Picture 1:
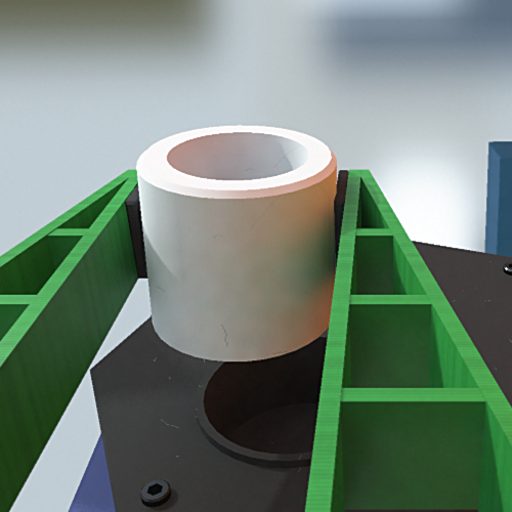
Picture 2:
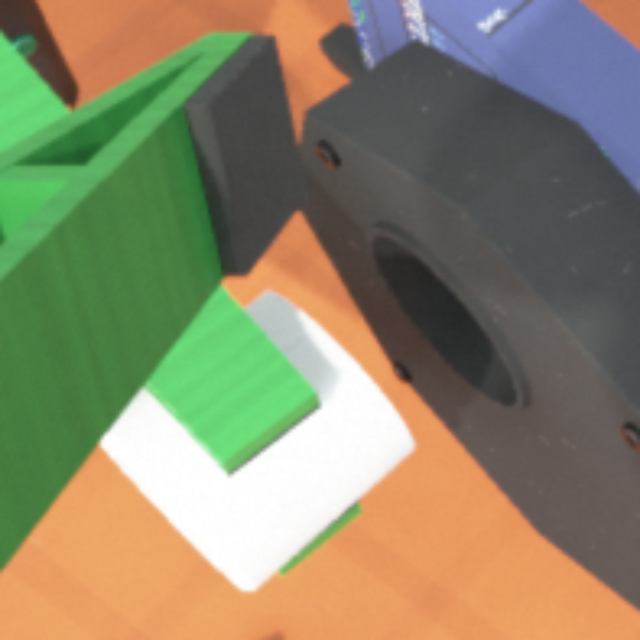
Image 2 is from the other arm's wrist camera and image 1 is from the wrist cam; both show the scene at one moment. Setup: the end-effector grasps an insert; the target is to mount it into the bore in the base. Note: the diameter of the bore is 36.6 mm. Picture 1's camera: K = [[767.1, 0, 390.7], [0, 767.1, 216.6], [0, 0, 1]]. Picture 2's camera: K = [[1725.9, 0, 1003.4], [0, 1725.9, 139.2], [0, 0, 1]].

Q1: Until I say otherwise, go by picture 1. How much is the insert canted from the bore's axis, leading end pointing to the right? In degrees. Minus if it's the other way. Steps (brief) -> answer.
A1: Leading end at (245, 309)
30 mm back along its center line: (239, 161)
If it were straight, that would be at (230, 163)
The difference has a component of 8.7 px to the right
At about 5.87 px/mm, that's 8.7 / 5.87 = 1.5 mm
Its rear end leans asin(1.5 / 30) = 3° that way, so its leading end points to the left
Final answer: -3

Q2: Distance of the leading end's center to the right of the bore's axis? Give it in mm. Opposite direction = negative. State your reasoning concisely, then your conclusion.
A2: Leading end at (245, 309), bore at (295, 388)
Gap along the axis ≈ 19.2 mm
Pushed straight in, it lands at (253, 388)
Its miss has a component of 42.5 px to the left
Scale that way ≈ 5.03 px/mm
Offset = 42.5 / 5.03 = 8.4 mm
Final answer: -8.4

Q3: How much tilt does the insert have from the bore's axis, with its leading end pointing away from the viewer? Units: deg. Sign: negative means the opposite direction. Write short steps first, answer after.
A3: If it were straight, the insert would be seen about 57° from end-on
It's seen about 59° from end-on
Its rear end leans 59 - 57 = 2° away from the viewer, so its leading end points toward the viewer
Final answer: -2
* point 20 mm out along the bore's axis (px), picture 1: (290, 305)
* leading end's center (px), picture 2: (339, 372)
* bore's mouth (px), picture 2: (443, 322)
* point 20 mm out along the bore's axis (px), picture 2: (343, 399)
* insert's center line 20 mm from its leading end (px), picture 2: (233, 460)
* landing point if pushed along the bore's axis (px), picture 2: (437, 297)
